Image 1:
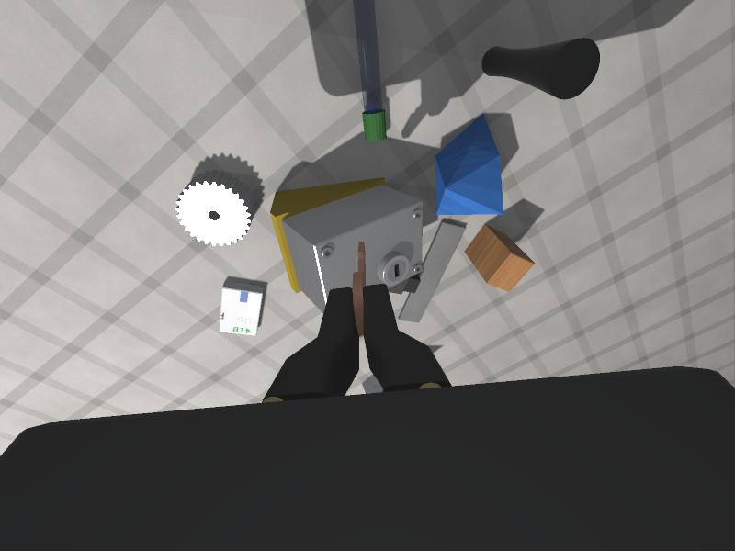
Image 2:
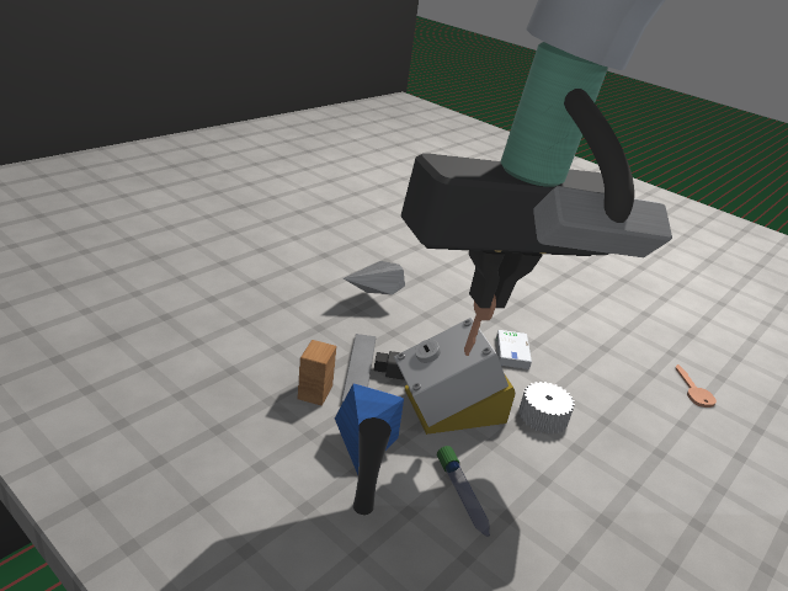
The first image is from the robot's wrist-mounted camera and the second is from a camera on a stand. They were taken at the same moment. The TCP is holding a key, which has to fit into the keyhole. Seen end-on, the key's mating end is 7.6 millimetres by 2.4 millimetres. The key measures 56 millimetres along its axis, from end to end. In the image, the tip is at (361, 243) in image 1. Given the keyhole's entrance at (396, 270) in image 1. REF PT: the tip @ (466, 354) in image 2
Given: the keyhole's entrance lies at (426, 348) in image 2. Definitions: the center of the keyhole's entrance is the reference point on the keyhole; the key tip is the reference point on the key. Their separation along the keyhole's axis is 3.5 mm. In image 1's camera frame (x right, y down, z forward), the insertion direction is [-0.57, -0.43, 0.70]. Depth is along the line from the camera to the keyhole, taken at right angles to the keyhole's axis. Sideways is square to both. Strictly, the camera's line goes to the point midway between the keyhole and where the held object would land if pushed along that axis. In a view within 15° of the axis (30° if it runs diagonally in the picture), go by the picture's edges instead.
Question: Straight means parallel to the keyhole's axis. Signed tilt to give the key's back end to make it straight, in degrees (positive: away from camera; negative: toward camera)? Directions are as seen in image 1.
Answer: +24.3°
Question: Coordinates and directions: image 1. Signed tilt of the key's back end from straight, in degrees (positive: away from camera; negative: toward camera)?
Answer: -24.3°
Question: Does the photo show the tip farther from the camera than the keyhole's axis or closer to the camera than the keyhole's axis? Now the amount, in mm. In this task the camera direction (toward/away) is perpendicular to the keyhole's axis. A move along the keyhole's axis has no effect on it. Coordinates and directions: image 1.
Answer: 36.8 mm closer
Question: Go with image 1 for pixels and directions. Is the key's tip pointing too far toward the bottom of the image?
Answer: No
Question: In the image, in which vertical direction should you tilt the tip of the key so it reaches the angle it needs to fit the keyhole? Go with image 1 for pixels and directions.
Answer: Down
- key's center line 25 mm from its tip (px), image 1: (361, 273)
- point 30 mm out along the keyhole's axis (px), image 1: (434, 295)
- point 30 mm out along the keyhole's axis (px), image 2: (414, 321)
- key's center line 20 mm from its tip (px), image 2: (474, 332)
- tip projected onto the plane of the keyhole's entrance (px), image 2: (467, 357)
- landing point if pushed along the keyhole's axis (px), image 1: (357, 241)
